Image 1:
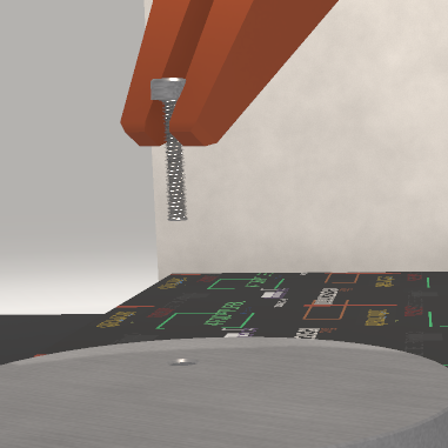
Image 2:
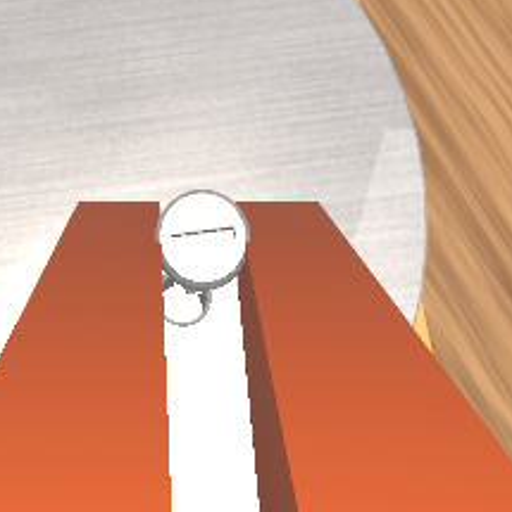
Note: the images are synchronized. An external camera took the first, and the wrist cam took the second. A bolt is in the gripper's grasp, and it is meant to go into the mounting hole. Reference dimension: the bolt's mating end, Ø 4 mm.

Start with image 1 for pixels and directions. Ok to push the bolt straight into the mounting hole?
Yes. It's lined up and straight, so guide it straight in.
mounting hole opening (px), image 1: (182, 362)
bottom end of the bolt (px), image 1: (177, 220)
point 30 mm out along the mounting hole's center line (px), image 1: (175, 209)
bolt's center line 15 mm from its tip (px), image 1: (173, 140)
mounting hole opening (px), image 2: (183, 296)
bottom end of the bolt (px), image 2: (191, 273)
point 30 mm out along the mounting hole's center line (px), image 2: (192, 266)
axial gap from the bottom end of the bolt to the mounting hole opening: 27.9 mm
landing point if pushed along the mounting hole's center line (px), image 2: (183, 300)
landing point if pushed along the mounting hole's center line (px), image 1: (184, 361)

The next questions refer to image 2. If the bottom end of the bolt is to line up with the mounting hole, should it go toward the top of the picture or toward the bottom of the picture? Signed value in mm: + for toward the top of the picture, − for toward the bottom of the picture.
0.4
